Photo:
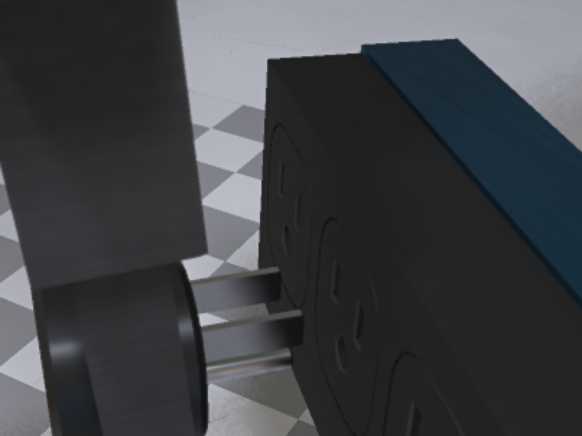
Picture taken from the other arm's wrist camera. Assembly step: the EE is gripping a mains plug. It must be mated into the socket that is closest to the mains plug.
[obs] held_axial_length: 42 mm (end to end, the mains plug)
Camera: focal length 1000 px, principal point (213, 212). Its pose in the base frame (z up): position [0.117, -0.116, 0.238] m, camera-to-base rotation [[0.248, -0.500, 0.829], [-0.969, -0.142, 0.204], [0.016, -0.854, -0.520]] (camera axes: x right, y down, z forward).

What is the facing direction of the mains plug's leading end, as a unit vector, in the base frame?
[0.47, -0.88, 0.04]
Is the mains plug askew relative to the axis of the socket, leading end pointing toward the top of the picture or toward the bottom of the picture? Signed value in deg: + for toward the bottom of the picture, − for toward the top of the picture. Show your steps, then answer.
Leading end at (290, 328)
30 mm back along its center line: (117, 358)
If it were straight, that would be at (116, 348)
The difference has a component of 9.8 px toward the bottom of the picture
At about 6.06 px/mm, that's 9.8 / 6.06 = 1.6 mm
Its tail end leans asin(1.6 / 30) = 3° that way, so its leading end points toward the top of the picture
So: -3
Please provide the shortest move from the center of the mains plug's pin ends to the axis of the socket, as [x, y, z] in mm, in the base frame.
[-0.2, -0.1, -0.8]
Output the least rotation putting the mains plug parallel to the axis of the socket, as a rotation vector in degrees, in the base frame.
[2, 1, -2]
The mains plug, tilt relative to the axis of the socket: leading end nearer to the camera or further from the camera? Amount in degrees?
0°
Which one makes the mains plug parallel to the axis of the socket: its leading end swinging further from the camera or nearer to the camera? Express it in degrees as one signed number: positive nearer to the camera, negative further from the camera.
0
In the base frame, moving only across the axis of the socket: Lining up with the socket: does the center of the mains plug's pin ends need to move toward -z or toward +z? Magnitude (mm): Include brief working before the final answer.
Move toward the bottom of the picture ≈ 0.8 mm, along [-0.57, -0.28, -0.77]
Move further from the camera ≈ 0.3 mm, along [0.70, 0.34, -0.63]
z: 0.8 × -0.77 + 0.3 × -0.63 = -0.8 mm
So: -z, 0.8 mm
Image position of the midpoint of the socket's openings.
(344, 327)
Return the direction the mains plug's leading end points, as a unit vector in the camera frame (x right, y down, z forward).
[0.97, -0.14, 0.19]
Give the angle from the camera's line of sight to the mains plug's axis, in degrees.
76°
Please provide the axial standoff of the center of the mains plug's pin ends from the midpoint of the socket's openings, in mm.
9.5 mm
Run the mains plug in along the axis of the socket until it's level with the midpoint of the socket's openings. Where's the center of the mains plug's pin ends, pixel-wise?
(343, 322)
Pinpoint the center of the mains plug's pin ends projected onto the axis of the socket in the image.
(290, 333)
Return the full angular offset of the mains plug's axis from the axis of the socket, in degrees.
3°
